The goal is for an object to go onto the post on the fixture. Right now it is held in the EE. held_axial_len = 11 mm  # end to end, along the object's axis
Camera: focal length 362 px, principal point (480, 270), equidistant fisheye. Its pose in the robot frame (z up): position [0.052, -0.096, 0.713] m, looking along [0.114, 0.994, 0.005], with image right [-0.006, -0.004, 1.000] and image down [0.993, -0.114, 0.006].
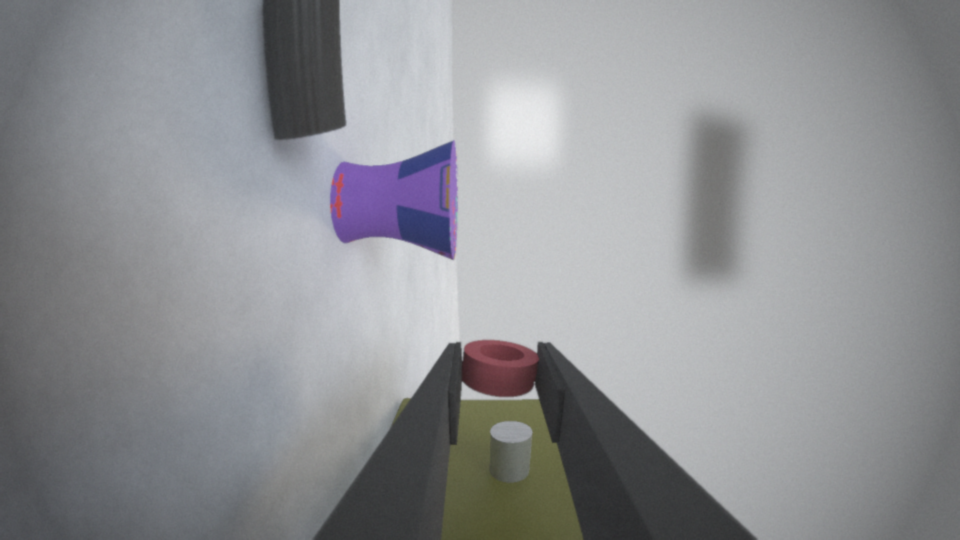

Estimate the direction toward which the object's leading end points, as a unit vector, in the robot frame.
[0.99, 0.01, -0.12]
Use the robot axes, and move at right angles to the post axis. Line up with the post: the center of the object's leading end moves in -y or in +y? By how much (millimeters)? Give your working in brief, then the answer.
Move right ≈ 5.7 mm, along [0.00, -0.08, 1.00]
Move away from the camera ≈ -1.7 mm, along [0.00, 1.00, 0.08]
y: 5.7 × -0.08 + -1.7 × 1.0 = -2.2 mm
Final answer: -y, 2.2 mm
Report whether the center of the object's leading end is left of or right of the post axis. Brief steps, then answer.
Leading end at (497, 380), post at (511, 431)
Gap along the axis ≈ 19.9 mm
Pushed straight on, it lands at (495, 428)
Its miss has a component of 15.5 px left
Scale that way ≈ 2.73 px/mm
Offset = 15.5 / 2.73 = 5.7 mm
Final answer: left
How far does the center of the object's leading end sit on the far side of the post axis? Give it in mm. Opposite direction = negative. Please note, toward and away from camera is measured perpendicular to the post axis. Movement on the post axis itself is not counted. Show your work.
Leading end at (497, 380), post at (511, 431)
Gap along the axis ≈ 19.9 mm
Pushed straight on, it lands at (495, 428)
Its miss has a component of 2.4 px away from the camera
Scale that way ≈ 1.39 px/mm
Offset = 2.4 / 1.39 = 1.7 mm
Final answer: +1.7
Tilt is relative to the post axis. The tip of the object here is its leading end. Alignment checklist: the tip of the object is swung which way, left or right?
left
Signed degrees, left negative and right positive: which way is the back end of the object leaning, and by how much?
+7°
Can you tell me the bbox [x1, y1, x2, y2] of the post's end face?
[490, 421, 532, 442]
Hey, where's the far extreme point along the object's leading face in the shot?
(498, 367)
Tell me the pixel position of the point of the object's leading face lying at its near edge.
(495, 397)
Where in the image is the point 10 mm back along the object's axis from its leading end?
(501, 354)
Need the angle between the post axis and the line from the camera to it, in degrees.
58°
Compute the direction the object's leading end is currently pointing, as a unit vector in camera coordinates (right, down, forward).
[-0.12, 0.98, 0.13]
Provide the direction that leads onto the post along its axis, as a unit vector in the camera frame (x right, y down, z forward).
[-0.01, 0.99, 0.11]
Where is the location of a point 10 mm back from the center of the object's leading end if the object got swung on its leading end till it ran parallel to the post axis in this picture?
(497, 354)
